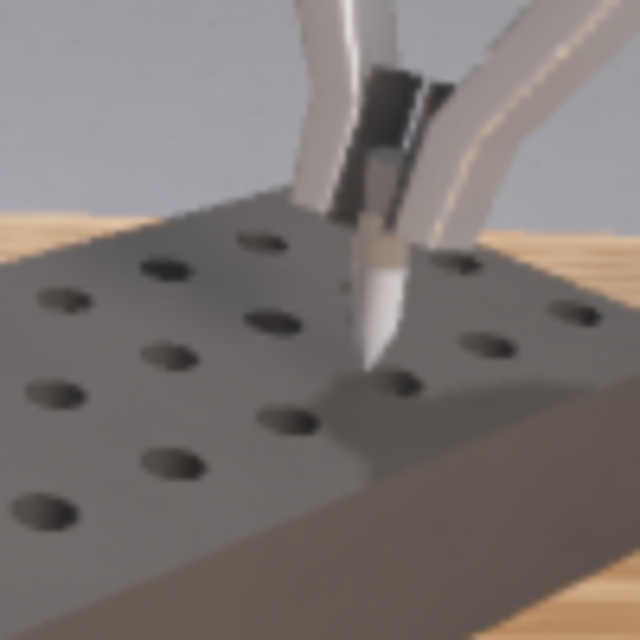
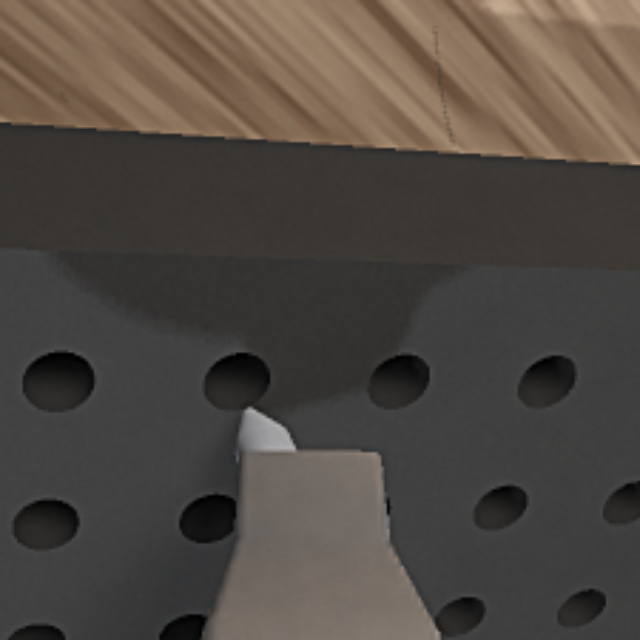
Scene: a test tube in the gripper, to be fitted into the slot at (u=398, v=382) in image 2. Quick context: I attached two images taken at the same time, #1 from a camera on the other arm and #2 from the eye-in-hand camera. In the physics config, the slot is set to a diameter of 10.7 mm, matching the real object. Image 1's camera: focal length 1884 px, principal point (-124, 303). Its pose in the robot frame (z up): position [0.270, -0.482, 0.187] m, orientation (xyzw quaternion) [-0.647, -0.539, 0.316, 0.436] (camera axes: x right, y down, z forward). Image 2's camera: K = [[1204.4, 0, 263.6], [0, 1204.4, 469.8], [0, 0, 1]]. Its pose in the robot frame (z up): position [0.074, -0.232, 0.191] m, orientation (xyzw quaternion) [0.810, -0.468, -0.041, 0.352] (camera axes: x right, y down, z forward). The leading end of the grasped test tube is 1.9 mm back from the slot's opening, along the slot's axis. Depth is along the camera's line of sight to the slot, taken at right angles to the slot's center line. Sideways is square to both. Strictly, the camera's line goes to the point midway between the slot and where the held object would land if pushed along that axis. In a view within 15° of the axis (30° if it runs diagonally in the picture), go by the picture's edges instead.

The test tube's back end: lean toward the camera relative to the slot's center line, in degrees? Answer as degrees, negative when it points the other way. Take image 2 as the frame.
-2
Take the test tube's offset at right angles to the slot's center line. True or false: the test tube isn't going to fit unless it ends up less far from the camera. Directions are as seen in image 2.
False
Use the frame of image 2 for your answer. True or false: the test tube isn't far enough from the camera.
True
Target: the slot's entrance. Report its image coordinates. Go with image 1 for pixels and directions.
(288, 420)
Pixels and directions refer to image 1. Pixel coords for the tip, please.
(365, 364)
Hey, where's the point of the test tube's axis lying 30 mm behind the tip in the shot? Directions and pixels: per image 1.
(388, 201)
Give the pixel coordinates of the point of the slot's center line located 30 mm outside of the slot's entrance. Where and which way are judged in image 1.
(317, 253)
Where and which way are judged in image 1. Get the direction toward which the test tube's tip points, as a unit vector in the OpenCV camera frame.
[-0.02, 0.92, 0.40]
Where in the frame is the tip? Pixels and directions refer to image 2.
(248, 414)
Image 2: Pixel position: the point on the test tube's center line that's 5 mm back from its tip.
(257, 433)
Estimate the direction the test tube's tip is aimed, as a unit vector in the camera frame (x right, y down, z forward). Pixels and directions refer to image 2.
[-0.27, -0.64, 0.72]
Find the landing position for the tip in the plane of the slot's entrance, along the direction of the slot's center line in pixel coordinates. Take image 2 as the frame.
(245, 406)
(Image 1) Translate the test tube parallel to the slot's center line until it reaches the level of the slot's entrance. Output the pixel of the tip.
(363, 374)
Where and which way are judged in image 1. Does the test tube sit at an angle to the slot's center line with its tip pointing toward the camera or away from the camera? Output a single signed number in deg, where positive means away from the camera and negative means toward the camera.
0
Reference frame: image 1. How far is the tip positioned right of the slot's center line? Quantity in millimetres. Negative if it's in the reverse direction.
11
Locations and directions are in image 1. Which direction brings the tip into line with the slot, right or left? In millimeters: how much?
left, 11 mm
